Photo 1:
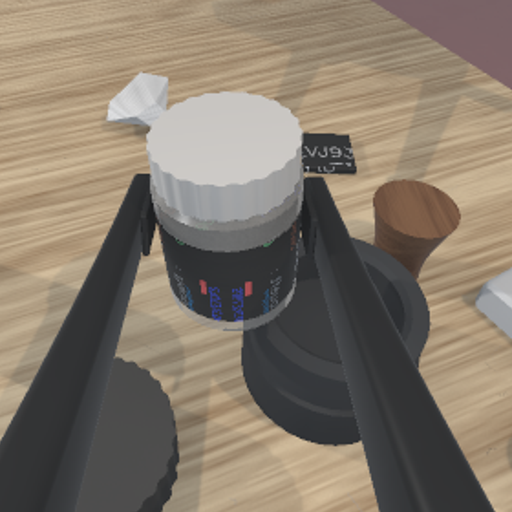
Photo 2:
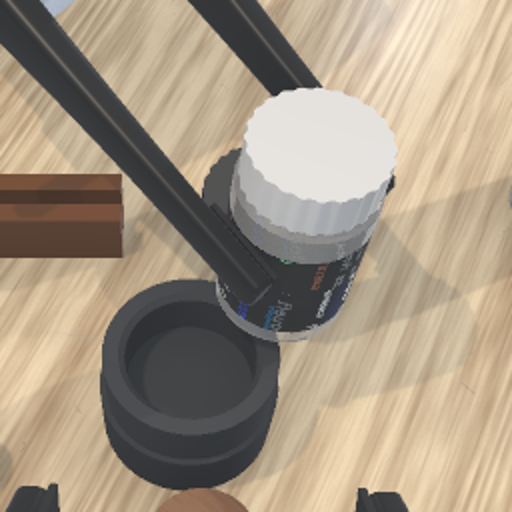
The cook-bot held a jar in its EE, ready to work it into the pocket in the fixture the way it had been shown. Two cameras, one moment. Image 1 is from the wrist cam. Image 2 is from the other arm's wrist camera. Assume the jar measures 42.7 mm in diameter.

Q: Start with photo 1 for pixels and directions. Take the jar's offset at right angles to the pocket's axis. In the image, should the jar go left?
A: No

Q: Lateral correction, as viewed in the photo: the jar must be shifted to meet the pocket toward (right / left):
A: Right

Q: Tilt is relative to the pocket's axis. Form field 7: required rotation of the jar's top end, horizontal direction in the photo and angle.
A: Right, 3.4°

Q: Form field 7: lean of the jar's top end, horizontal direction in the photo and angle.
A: Left, 3.4°
